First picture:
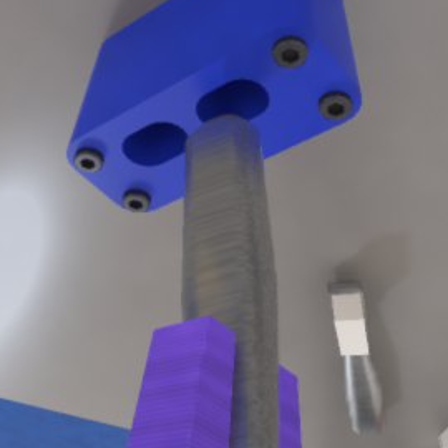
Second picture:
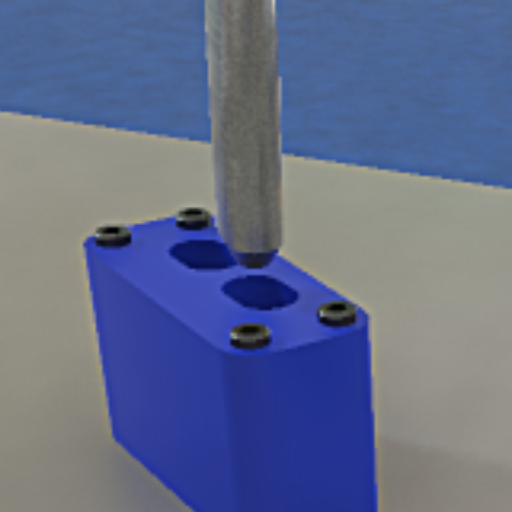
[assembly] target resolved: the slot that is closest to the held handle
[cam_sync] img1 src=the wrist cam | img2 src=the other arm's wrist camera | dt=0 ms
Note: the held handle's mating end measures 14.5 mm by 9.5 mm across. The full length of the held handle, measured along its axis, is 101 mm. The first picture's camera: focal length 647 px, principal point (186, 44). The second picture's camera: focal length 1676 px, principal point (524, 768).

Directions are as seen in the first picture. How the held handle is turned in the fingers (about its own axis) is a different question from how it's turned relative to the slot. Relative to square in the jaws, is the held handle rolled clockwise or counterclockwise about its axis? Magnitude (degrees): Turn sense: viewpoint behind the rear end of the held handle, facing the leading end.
clockwise, 13°

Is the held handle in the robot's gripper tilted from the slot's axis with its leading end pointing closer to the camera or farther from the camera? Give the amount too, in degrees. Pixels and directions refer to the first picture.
farther, 3°

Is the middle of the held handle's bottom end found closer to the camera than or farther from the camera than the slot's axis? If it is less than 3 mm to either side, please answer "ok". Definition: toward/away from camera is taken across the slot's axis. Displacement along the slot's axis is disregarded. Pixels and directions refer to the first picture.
ok

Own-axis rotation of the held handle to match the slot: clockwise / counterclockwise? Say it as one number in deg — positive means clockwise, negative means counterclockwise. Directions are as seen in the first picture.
-13

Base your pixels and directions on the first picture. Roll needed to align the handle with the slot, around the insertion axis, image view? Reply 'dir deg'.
ccw 13

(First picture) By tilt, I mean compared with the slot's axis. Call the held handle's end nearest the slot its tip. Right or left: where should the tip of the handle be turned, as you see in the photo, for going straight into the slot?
right

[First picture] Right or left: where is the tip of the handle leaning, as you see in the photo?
left

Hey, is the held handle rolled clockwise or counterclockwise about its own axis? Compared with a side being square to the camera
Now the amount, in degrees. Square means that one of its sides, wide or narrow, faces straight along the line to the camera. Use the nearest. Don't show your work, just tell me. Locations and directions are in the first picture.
counterclockwise, 22°

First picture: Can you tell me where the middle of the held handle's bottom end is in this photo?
(221, 128)

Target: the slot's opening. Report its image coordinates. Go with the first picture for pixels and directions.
(232, 105)

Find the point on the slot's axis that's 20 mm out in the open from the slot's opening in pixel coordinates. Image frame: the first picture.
(228, 183)

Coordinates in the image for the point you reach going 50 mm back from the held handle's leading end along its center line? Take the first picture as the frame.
(233, 387)

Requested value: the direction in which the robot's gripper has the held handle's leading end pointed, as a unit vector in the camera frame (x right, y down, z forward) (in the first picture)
[0.02, -0.55, 0.84]

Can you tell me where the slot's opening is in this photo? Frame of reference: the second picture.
(260, 292)

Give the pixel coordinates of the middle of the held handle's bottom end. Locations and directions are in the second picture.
(251, 257)

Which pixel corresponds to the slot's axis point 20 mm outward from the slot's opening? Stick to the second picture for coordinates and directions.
(249, 170)

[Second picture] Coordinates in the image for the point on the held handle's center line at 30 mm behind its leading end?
(243, 72)

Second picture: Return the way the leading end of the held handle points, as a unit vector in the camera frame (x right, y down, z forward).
[-0.07, 0.74, 0.67]

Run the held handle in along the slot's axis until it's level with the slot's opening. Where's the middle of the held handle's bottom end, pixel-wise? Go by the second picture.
(253, 287)

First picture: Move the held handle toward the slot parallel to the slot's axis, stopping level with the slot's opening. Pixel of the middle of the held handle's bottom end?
(222, 109)

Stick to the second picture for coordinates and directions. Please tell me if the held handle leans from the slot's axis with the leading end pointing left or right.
left

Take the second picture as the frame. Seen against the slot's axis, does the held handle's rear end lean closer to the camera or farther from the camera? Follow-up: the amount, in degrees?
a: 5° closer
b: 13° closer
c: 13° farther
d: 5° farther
a

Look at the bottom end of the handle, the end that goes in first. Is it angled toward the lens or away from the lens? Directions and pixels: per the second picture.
away

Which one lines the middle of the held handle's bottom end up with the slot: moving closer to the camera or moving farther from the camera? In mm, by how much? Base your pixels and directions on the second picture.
closer, 2.0 mm

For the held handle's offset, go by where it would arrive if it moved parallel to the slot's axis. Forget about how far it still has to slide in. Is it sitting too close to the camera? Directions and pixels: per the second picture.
No
